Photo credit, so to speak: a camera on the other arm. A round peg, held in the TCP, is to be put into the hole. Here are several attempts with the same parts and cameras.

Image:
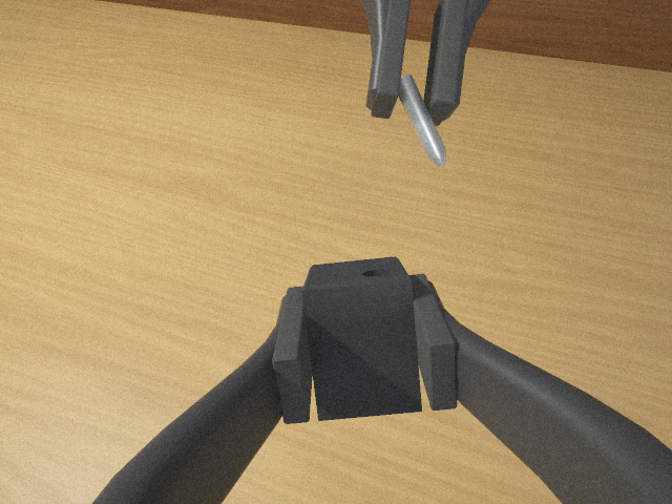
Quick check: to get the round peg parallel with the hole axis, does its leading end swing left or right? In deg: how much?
20 degrees left
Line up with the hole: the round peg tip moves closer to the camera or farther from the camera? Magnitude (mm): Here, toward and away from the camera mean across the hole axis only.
22 mm closer
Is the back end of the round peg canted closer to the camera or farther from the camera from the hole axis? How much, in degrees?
3 degrees farther
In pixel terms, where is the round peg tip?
[441, 165]
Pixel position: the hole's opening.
[376, 272]
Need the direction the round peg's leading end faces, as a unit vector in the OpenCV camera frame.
[0.43, 0.90, 0.05]

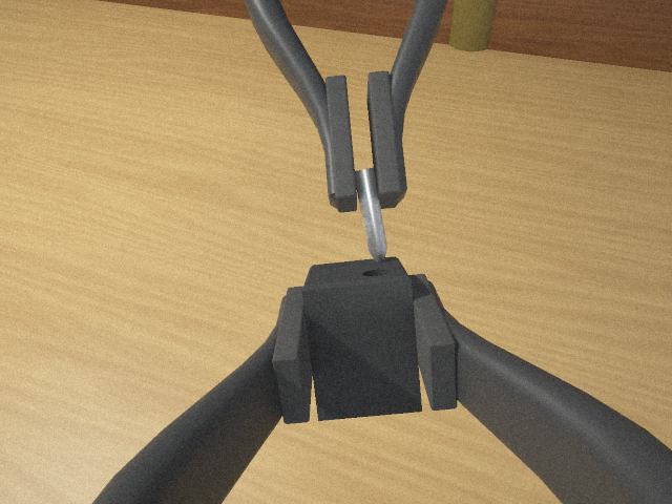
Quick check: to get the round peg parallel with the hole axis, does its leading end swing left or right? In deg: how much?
5 degrees left
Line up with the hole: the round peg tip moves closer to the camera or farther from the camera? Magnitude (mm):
15 mm closer
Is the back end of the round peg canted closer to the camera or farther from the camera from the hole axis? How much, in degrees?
0 degrees
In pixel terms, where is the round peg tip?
[380, 260]
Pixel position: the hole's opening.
[376, 272]
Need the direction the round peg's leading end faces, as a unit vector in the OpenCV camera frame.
[0.19, 0.97, 0.17]

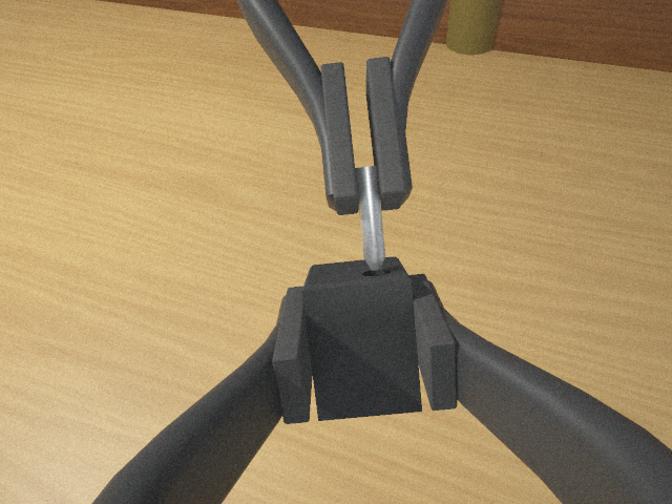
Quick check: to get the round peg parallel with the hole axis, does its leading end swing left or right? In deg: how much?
0 degrees
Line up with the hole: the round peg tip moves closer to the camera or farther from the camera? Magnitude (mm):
0 mm
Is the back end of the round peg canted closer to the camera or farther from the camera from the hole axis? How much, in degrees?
0 degrees
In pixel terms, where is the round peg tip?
[375, 269]
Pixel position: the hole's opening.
[376, 272]
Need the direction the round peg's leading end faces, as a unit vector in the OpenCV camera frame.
[0.11, 0.98, 0.17]
